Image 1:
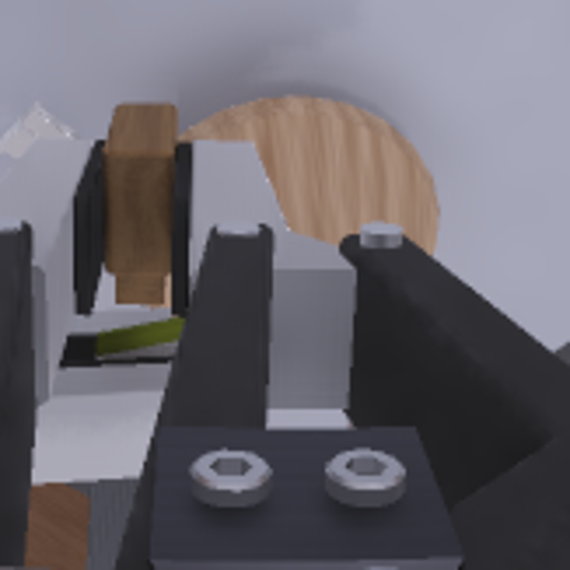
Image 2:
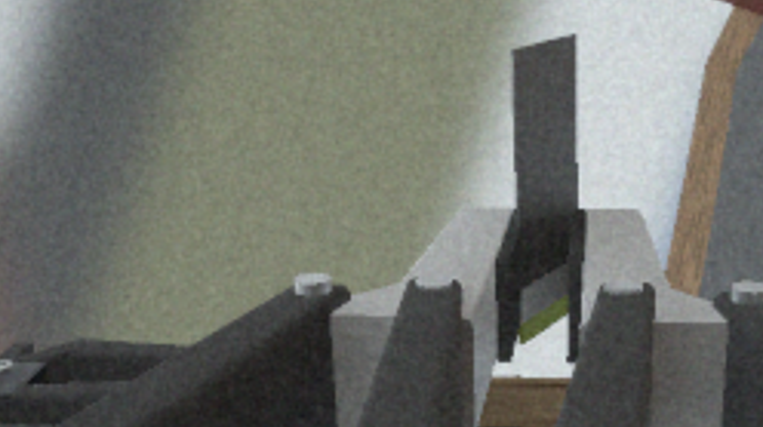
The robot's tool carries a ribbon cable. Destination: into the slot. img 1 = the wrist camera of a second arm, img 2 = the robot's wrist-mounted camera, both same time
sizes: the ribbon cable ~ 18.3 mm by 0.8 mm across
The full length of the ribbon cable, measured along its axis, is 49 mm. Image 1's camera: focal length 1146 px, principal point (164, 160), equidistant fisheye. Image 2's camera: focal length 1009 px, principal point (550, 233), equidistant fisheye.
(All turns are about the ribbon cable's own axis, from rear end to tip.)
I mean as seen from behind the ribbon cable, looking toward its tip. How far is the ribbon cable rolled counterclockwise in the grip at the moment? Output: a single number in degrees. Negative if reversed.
-30
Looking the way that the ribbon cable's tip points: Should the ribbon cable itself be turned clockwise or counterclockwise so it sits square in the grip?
Counterclockwise
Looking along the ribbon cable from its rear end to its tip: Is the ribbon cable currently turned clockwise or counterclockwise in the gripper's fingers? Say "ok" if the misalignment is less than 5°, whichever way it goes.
Clockwise
